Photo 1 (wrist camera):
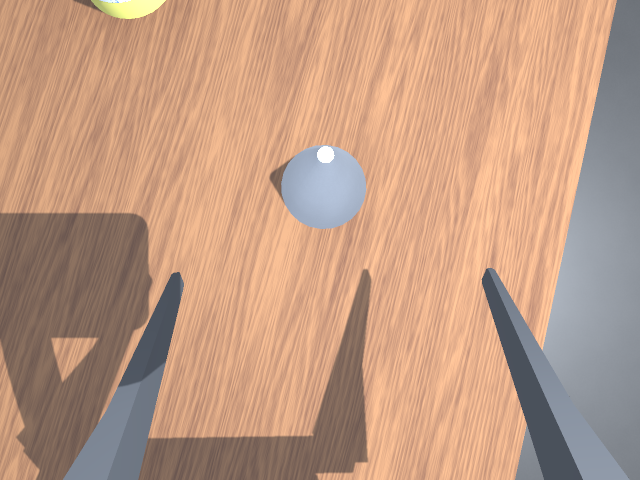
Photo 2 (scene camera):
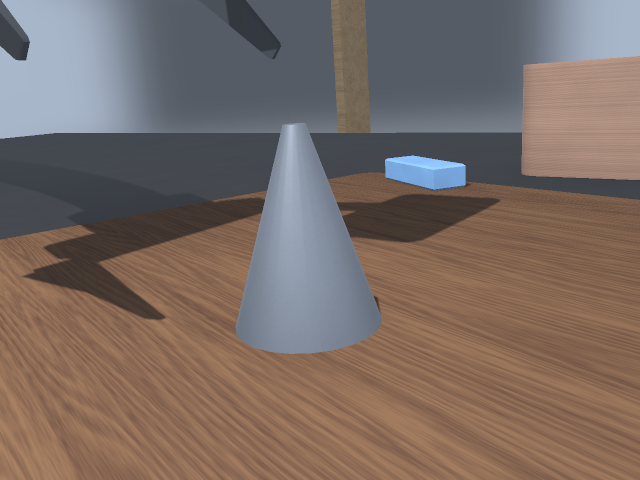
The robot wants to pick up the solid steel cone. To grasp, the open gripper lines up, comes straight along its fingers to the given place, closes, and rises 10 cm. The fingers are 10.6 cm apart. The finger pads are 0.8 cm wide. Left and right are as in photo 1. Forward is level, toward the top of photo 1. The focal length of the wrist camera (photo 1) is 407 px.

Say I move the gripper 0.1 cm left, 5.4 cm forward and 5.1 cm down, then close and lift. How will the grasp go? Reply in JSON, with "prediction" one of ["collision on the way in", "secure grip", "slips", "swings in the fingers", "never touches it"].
{"prediction": "secure grip"}

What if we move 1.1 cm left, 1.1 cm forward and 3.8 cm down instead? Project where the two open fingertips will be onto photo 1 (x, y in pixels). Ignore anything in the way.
(186, 251) and (424, 248)

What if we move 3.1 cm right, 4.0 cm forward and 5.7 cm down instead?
(284, 193) and (497, 191)
